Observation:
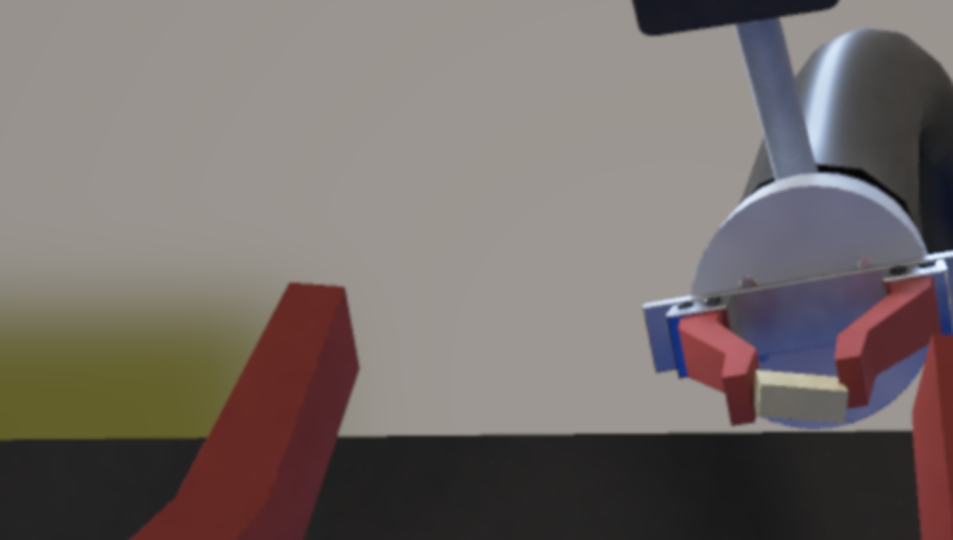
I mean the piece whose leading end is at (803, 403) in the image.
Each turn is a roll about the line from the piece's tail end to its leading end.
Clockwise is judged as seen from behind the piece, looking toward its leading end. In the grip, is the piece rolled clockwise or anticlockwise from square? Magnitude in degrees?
15 degrees anticlockwise
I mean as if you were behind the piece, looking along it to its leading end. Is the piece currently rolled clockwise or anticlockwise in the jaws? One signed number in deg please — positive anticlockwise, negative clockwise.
15
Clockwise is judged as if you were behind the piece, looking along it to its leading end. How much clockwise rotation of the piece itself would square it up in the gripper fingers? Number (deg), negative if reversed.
15
